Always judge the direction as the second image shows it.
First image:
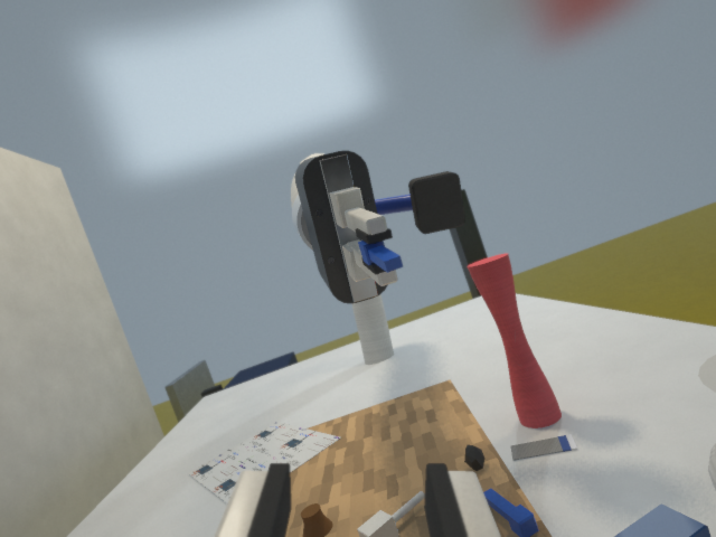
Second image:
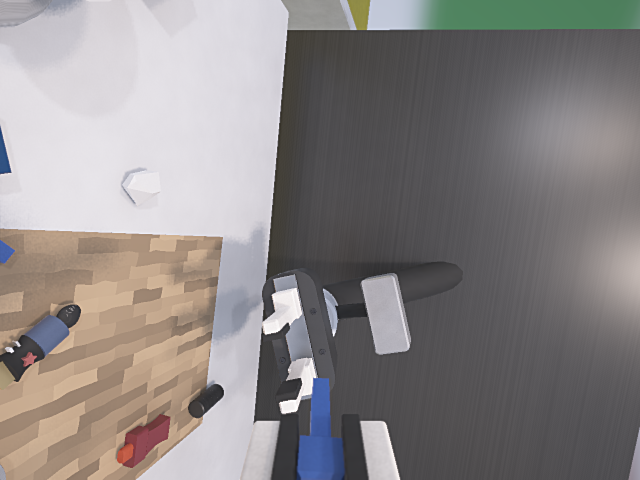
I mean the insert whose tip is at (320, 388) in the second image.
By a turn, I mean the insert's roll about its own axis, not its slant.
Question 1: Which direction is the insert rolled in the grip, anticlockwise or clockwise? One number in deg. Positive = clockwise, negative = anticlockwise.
4.1
